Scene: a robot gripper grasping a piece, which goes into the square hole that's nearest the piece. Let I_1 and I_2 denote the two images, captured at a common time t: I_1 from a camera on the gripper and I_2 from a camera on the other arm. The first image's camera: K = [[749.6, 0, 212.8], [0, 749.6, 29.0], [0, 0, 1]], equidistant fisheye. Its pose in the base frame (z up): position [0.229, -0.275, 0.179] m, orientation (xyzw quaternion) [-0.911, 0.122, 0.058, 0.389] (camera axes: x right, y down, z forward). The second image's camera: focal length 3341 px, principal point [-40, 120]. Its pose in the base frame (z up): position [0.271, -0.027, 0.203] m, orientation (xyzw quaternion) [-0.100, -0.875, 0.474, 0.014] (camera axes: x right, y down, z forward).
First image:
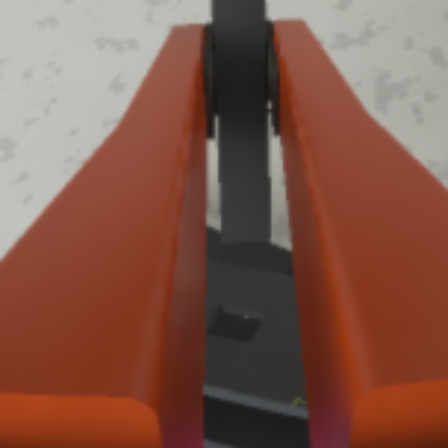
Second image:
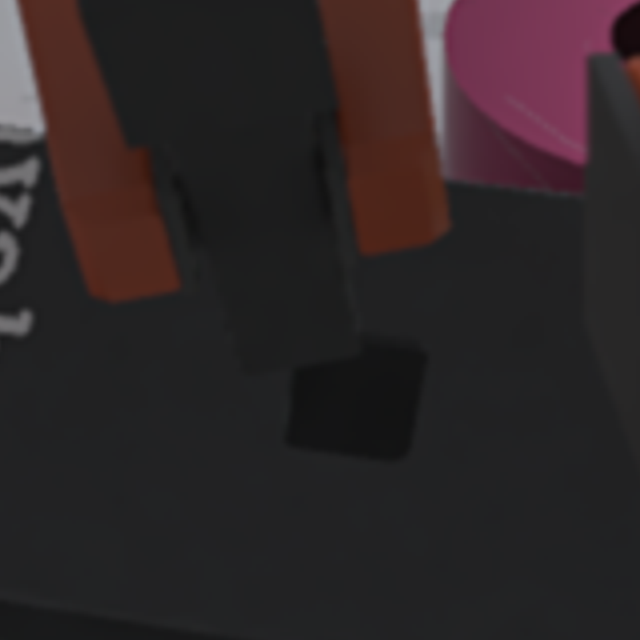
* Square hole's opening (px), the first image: [233, 322]
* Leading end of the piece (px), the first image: [246, 230]
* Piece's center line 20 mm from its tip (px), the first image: [242, 124]
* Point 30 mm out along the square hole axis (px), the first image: [233, 183]
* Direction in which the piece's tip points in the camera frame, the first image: [0.04, 0.98, 0.21]
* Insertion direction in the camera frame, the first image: [0.02, 0.96, 0.27]
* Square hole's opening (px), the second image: [354, 393]
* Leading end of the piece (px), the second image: [291, 308]
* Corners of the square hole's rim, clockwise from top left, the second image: [301, 324], [431, 341], [407, 464], [276, 445]
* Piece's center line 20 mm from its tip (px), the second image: [262, 202]
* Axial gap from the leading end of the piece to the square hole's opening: 20.0 mm
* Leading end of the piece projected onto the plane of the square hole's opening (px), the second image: [326, 412]
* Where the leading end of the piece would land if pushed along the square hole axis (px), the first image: [245, 319]
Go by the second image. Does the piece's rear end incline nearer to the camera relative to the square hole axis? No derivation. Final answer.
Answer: Yes
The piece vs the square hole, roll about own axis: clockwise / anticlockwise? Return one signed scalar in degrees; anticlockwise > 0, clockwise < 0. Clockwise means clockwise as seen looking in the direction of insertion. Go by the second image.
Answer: 20.6
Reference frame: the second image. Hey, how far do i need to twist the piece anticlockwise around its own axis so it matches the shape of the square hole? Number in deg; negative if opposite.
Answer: -20.6
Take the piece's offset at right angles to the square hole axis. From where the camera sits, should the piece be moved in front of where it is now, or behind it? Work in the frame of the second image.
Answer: behind
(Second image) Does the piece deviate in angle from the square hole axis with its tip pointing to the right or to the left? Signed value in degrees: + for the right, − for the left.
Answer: -1.1
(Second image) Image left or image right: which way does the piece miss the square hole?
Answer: Image left
